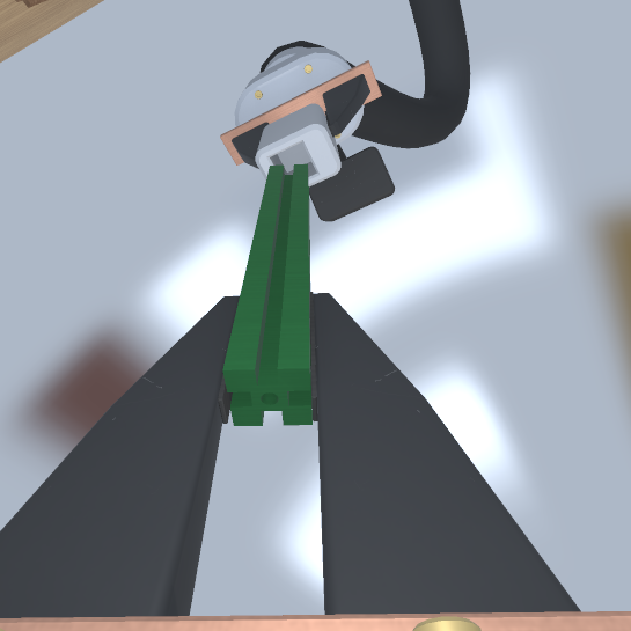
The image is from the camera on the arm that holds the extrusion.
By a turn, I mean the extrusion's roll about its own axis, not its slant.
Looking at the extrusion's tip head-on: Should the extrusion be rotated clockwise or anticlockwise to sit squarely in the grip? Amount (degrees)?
0.0°
